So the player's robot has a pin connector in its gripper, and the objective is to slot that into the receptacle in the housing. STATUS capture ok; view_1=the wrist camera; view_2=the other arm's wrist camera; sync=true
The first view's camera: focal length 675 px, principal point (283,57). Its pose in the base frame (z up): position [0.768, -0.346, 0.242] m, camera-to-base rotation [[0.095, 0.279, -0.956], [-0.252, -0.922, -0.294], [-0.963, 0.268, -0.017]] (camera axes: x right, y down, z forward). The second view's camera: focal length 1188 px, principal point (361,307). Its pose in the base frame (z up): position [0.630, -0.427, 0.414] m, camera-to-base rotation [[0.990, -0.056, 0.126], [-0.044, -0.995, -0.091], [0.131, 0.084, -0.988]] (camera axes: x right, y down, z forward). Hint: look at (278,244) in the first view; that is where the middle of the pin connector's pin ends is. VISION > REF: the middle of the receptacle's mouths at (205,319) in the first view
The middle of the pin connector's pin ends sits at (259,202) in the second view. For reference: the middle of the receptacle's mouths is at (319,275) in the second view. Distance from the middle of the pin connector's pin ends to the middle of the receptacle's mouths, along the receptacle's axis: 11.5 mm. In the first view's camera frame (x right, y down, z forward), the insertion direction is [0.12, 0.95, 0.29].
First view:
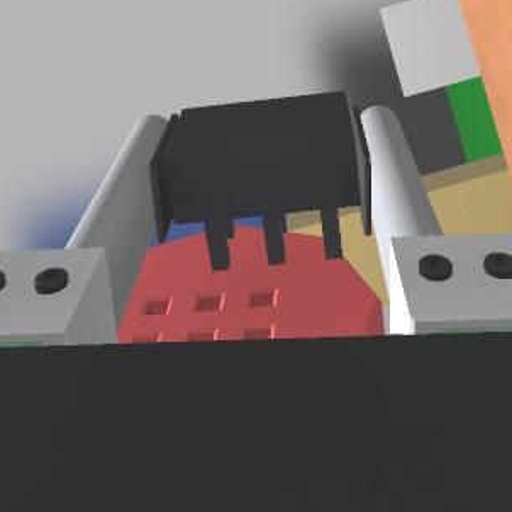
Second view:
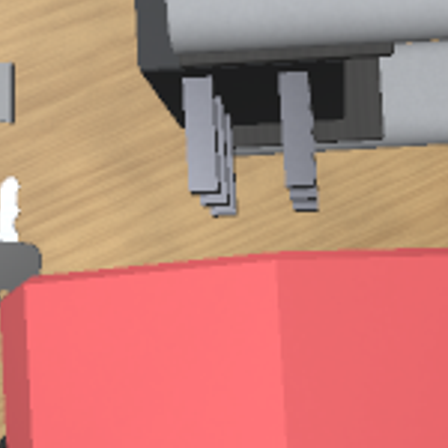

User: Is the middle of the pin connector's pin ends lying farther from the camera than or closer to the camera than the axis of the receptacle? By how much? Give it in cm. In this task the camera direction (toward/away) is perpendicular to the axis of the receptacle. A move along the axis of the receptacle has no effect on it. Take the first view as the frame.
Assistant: farther, 0.48 cm

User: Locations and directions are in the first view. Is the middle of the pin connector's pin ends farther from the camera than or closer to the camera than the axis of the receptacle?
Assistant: farther

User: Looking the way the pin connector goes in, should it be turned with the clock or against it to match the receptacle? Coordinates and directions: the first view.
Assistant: With it

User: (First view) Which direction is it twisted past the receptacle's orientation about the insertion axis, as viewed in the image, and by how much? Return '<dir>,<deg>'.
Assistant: counterclockwise,2

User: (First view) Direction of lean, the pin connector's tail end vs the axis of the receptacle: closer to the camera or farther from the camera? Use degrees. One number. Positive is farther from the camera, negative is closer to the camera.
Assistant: 0

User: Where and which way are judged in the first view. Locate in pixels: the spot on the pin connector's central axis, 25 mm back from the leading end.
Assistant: (263,139)

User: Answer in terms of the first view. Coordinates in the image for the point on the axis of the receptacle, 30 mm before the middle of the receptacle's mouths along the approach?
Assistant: (182,194)

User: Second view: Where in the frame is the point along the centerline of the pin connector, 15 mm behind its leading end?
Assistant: (253,93)

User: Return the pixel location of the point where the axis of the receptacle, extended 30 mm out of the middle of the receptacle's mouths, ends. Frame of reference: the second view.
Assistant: (304,31)

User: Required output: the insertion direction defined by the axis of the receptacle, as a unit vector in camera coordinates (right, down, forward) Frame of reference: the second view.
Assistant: [0.06, 1.00, -0.04]

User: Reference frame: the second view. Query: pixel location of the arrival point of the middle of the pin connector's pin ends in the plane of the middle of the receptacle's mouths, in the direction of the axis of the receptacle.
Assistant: (264,287)

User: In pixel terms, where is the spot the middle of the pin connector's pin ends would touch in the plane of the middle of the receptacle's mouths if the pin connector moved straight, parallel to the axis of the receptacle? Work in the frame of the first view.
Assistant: (284,288)
